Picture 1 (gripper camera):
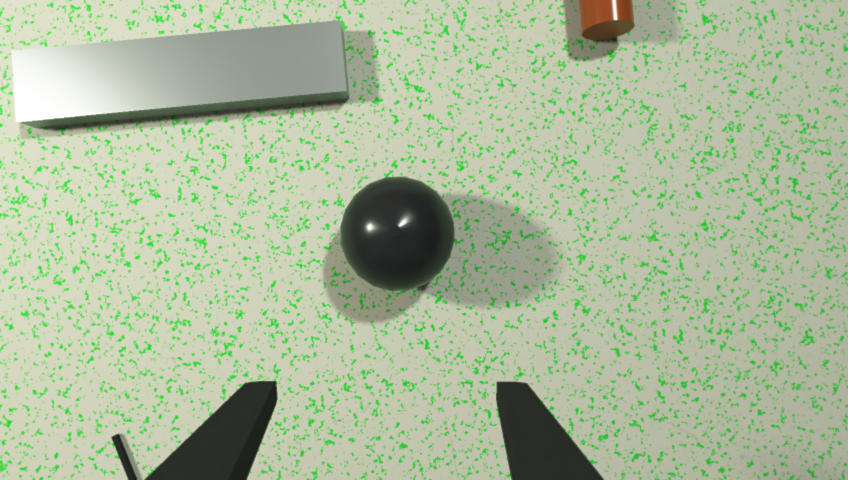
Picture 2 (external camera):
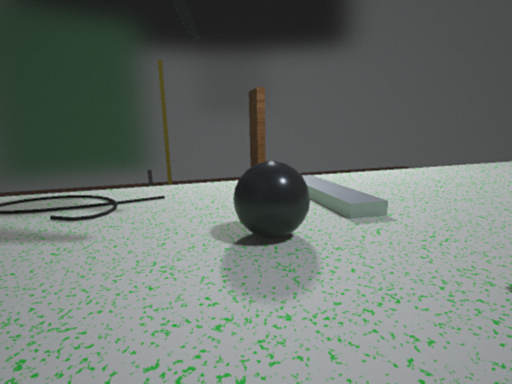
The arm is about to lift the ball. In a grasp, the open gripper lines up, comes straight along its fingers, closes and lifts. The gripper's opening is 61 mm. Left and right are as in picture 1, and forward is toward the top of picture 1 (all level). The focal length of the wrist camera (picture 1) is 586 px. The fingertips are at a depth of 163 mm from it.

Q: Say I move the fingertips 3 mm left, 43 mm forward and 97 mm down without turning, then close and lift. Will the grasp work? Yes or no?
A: No

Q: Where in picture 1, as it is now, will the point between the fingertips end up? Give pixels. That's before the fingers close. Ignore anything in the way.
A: (392, 245)

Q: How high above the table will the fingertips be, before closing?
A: 43 mm

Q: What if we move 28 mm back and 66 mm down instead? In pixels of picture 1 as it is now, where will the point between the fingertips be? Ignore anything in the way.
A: (397, 424)

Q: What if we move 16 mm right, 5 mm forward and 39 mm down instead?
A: (440, 349)

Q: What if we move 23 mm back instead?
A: (386, 474)

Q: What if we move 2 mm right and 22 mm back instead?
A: (394, 470)

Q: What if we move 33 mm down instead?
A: (392, 368)

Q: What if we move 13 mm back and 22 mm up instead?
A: (380, 463)

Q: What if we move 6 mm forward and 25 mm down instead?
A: (391, 354)
